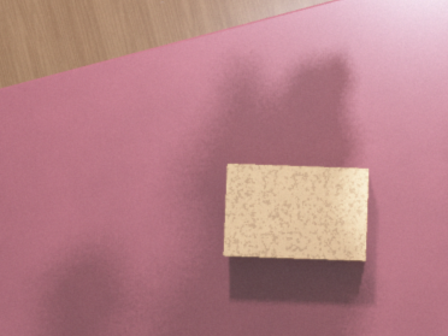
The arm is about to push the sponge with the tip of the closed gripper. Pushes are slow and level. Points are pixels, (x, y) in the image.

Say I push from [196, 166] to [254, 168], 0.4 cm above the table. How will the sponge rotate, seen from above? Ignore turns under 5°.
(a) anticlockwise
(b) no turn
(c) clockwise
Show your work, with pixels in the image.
In the image, it goes mostly right.
The center of mass is at [297, 213].
The push's line passes above the center of mass.
Pushing right, above the center of mass, turns it clockwise.
Answer: c
